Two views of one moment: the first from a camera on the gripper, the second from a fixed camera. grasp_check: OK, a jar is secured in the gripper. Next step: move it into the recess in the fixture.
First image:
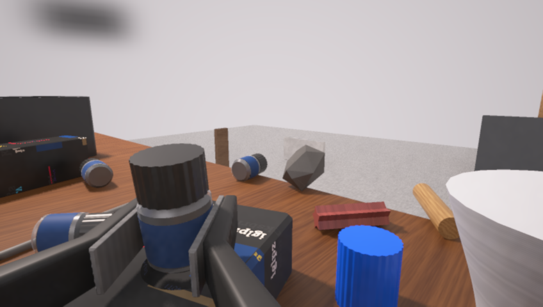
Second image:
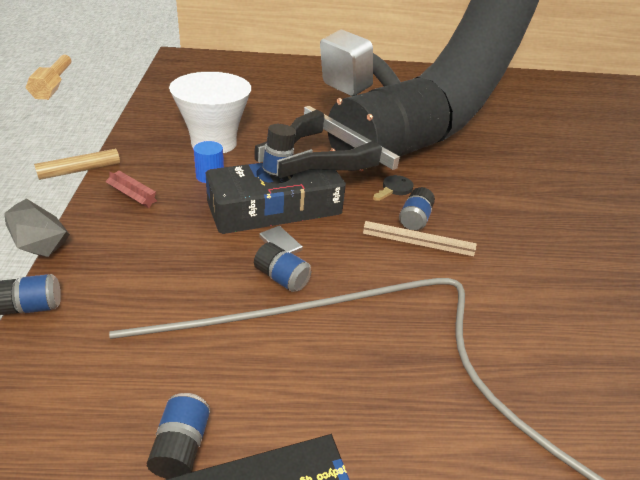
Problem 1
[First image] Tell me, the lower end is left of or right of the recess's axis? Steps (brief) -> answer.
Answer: Lower end at (183, 254), recess at (188, 261)
Gap along the axis ≈ 2.6 mm
Pushed straight in, it lands at (184, 261)
Its miss has a component of 3.6 px left
Scale that way ≈ 3.35 px/mm
Offset = 3.6 / 3.35 = 1.1 mm
Answer: Left
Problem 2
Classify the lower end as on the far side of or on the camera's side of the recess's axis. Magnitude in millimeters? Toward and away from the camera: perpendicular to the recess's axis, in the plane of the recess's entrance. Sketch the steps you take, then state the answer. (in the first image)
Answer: The first image: lower end at (183, 254), recess at (188, 261)
The second image: lower end at (276, 170), recess at (274, 173)
Let g be the gap along the axis, d the offset away from the first image's camera, and s the offset to the right in the first image
s ≈ -1.1 mm
In the first image it looks 2.2 mm out along the axis: 0.86 g + 0.52 d = 2.2
In the second image it looks 1.9 mm out along the axis: 0.85 g - 0.45 d + 0.27 s = 1.9
Solving: g = 2.6 mm, d = 0.0 mm
Answer: 0.0 mm
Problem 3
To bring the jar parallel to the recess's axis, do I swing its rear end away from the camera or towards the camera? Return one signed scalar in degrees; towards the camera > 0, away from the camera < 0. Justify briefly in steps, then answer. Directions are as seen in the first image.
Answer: If it were straight, the jar would be seen about 60° from end-on
It's seen about 54° from end-on
Its rear end leans 60 - 54 = 6° towards the camera, so its lower end points away from the camera
Answer: -6
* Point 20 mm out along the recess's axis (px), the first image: (183, 201)
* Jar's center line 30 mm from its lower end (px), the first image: (169, 164)
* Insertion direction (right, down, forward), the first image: [0.00, 0.98, 0.21]
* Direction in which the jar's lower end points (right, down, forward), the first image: [0.04, 0.95, 0.32]
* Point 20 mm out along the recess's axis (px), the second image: (275, 149)
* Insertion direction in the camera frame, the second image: [-0.07, 0.78, 0.62]
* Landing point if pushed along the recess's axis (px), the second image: (276, 173)
